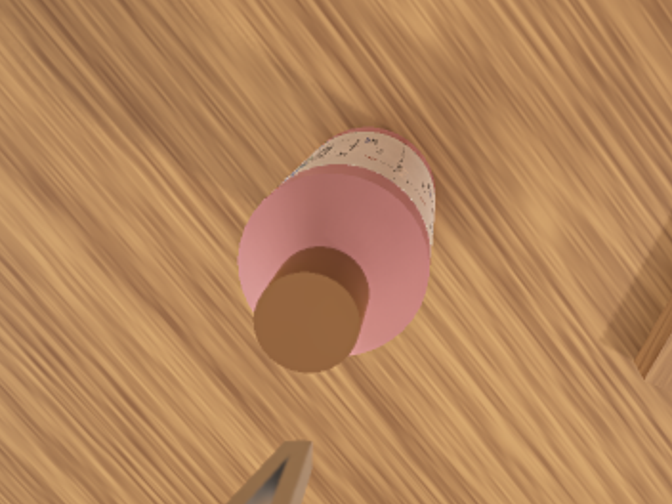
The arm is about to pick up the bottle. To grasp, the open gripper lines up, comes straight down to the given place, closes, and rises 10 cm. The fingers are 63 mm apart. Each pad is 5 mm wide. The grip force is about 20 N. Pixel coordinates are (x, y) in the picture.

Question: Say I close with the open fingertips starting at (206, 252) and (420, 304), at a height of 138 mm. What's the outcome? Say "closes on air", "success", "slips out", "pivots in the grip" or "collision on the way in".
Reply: success
